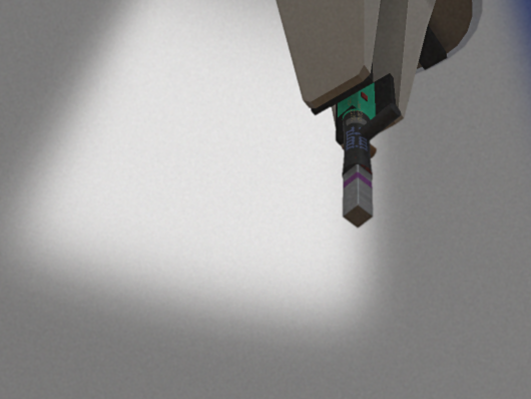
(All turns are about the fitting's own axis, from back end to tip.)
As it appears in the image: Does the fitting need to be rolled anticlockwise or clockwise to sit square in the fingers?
Clockwise

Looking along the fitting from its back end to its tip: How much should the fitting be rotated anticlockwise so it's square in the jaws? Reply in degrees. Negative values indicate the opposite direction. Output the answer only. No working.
12

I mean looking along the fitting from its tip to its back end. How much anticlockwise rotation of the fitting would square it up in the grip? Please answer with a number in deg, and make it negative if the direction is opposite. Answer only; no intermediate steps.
-12

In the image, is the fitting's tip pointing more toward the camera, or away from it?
Toward
